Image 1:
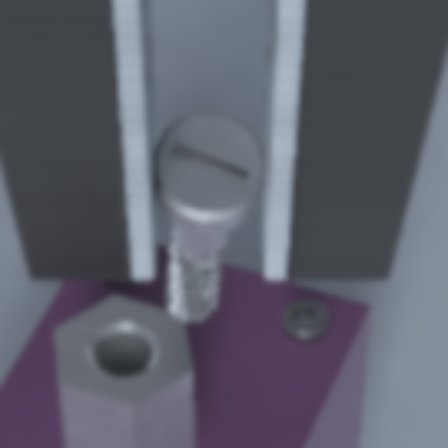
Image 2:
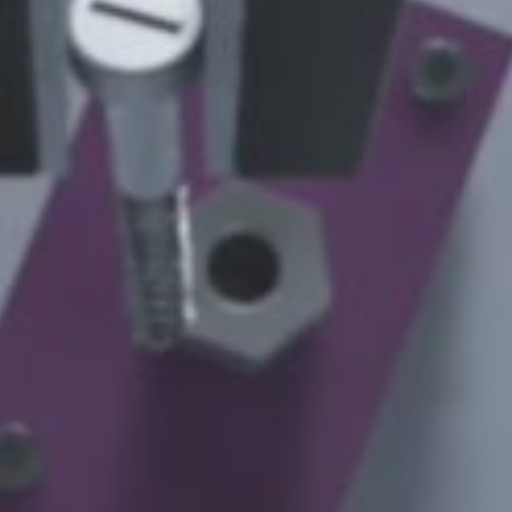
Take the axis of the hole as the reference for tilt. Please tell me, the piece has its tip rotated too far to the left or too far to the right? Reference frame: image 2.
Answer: Too far to the right.
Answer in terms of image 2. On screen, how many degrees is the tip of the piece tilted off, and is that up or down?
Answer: 26°, down
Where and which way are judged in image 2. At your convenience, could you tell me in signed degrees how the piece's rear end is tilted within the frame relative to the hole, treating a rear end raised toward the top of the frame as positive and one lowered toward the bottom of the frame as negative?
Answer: +26°
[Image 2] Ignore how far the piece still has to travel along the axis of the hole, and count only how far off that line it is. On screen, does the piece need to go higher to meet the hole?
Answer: Yes
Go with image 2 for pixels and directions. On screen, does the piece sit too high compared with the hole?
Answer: No
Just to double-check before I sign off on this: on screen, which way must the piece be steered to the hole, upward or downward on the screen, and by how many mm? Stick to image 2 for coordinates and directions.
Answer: Upward, 4.6 mm
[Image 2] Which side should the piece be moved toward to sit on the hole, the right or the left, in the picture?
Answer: right
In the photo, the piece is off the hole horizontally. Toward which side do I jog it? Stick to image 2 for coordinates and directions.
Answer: The right side
